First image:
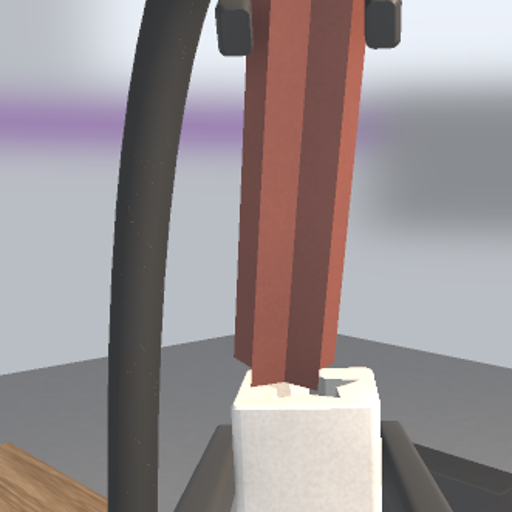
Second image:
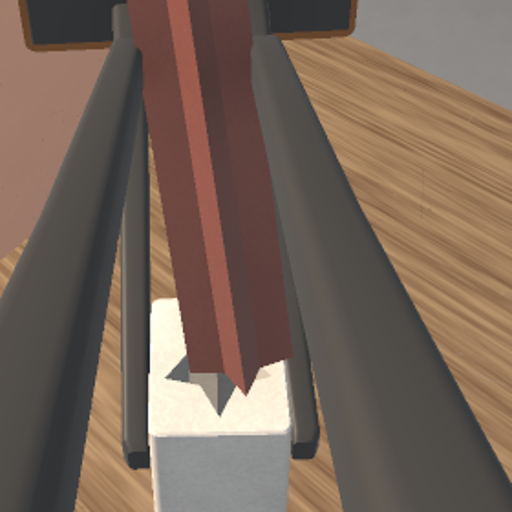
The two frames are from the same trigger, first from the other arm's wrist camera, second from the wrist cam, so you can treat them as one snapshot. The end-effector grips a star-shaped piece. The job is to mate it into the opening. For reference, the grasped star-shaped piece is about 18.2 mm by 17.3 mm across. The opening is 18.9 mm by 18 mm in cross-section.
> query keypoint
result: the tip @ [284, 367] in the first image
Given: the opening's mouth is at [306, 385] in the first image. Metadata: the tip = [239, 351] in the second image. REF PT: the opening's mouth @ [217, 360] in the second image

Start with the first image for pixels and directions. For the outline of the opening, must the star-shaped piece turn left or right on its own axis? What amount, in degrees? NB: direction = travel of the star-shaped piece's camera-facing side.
Left, 4°
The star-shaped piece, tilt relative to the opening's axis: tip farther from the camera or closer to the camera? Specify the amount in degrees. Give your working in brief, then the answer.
If it were straight, the star-shaped piece would be seen about 76° from end-on
It's seen about 62° from end-on
Its back end leans 76 - 62 = 14° closer to the camera, so its tip points farther from the camera
So: Farther, 14°
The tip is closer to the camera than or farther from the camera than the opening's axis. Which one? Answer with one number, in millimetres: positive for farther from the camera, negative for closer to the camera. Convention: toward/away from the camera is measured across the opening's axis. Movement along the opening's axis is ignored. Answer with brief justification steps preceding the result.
The first image: tip at [284, 367], opening at [306, 385]
The second image: tip at [239, 351], opening at [217, 360]
Let g be the gap along the axis, d the offset away from the first image's camera, and s the offset to the right in the first image
s ≈ -3.9 mm
In the first image it looks 3.2 mm out along the axis: 0.96 g + 0.27 d = 3.2
In the second image it looks 1.4 mm out along the axis: 0.53 g - 0.85 d - 0.06 s = 1.4
Solving: g = 3.2 mm, d = 0.6 mm
So: 0.6
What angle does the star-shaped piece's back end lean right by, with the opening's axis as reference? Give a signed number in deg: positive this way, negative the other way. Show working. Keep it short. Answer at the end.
Tip at [284, 367]
50 mm back along its center line: [304, 75]
If it were straight, that would be at [273, 76]
The difference has a component of 30.9 px right
At about 6.28 px/mm, that's 30.9 / 6.28 = 4.9 mm
Its back end leans asin(4.9 / 50) = 6° that way, so its tip points left
So: 6
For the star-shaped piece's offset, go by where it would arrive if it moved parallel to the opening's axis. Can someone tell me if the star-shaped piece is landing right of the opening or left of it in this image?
It's landing left of it.
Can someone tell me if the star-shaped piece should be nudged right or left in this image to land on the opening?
It should be nudged right.
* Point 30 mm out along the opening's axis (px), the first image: [301, 215]
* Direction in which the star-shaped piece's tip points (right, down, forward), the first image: [-0.06, 0.92, 0.38]
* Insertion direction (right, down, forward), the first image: [0.04, 0.99, 0.16]
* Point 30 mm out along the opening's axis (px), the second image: [216, 249]
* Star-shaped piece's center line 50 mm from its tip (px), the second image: [202, 102]
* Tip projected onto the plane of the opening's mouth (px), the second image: [239, 362]
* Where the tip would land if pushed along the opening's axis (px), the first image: [284, 385]
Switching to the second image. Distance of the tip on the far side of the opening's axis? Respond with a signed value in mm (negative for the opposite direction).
-0.2
